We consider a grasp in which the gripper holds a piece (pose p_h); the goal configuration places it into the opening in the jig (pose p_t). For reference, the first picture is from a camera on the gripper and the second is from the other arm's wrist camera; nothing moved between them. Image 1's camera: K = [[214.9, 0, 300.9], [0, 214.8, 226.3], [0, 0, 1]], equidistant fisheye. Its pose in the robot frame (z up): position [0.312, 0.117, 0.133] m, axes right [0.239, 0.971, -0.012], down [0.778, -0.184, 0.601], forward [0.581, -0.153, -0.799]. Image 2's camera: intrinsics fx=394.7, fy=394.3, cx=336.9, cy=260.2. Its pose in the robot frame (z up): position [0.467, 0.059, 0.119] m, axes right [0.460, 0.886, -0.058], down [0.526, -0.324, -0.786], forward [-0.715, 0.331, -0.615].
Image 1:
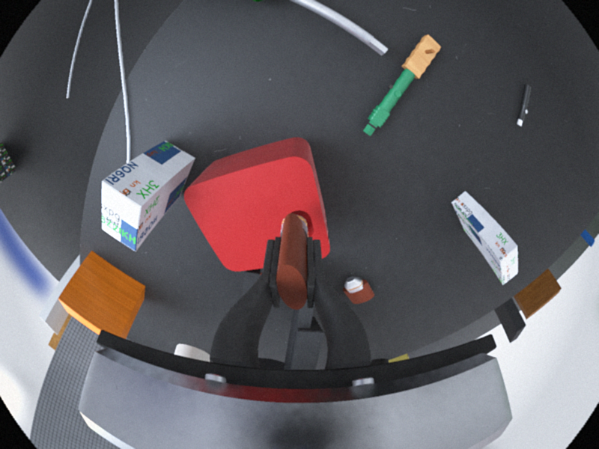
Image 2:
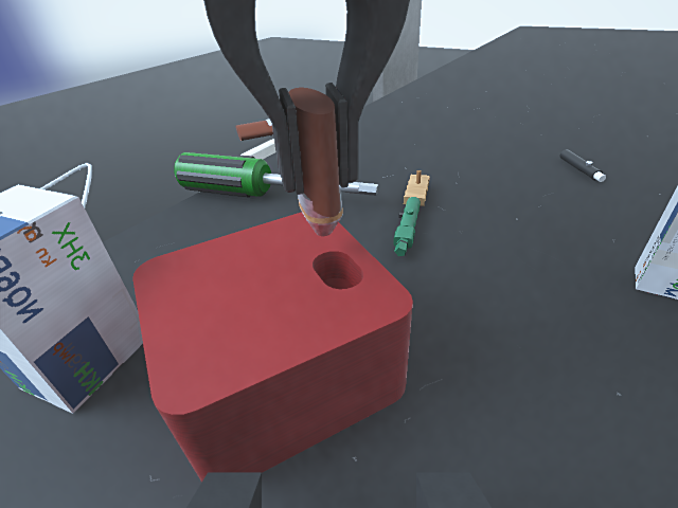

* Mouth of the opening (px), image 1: (300, 225)
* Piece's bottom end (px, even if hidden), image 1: (295, 221)
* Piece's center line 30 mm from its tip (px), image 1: (293, 268)
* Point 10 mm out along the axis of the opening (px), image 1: (300, 237)
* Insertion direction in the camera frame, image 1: [0.01, -0.60, 0.80]
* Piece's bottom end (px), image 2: (322, 229)
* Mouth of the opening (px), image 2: (337, 269)
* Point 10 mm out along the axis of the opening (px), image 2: (335, 243)
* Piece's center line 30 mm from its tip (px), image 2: (313, 137)
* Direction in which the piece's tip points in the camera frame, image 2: [0.06, 0.79, 0.62]
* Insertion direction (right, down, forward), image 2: [0.06, 0.79, 0.62]
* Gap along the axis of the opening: 9.6 mm
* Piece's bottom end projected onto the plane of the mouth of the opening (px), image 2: (324, 253)
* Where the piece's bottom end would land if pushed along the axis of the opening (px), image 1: (296, 211)
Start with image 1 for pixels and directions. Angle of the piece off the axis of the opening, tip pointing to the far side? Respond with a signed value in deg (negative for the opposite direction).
0
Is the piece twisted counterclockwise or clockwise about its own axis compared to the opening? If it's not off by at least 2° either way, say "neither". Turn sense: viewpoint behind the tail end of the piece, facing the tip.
Clockwise
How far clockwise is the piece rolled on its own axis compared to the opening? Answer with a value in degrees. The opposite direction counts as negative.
+8
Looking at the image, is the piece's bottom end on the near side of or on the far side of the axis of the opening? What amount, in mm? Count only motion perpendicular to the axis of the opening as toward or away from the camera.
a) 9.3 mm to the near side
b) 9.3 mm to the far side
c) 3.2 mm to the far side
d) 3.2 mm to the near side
a
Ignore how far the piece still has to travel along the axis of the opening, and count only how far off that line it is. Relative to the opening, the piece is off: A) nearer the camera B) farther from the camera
A
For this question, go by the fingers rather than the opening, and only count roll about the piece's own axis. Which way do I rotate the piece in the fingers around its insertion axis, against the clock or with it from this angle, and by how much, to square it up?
With the clock, 6°
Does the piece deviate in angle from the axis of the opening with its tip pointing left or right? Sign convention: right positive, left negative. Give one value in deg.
0
